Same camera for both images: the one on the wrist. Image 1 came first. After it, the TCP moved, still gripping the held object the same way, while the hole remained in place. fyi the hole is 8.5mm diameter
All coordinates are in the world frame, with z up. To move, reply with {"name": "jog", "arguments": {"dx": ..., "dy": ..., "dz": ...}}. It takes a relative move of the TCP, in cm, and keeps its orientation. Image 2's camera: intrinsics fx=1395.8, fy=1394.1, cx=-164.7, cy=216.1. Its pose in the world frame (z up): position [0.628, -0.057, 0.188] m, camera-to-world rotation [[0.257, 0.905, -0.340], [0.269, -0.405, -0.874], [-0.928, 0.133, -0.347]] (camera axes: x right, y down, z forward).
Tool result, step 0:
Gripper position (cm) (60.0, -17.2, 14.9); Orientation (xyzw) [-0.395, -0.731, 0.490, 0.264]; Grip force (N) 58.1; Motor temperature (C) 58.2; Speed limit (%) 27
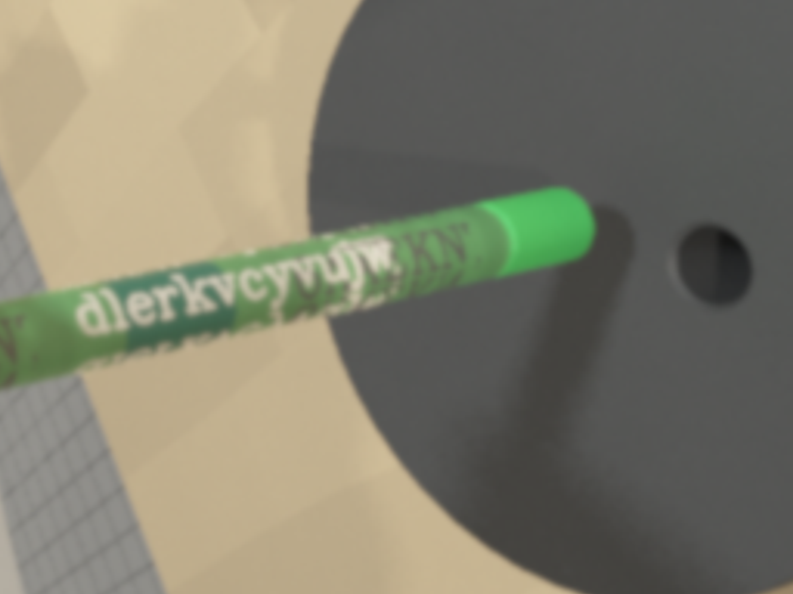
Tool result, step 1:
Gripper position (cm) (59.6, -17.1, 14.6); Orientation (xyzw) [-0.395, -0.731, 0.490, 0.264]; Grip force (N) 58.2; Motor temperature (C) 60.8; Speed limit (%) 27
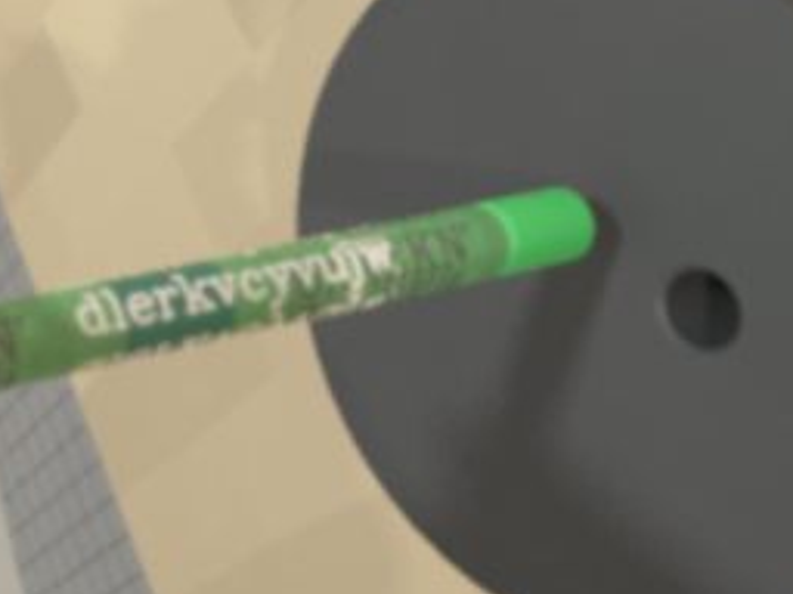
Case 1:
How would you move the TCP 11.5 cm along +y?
{"name": "jog", "arguments": {"dx": 0.0, "dy": 11.5, "dz": 0.0}}

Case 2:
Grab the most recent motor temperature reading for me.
60.8 C

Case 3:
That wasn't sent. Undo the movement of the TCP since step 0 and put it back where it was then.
{"name": "jog", "arguments": {"dx": 0.4, "dy": -0.1, "dz": 0.3}}
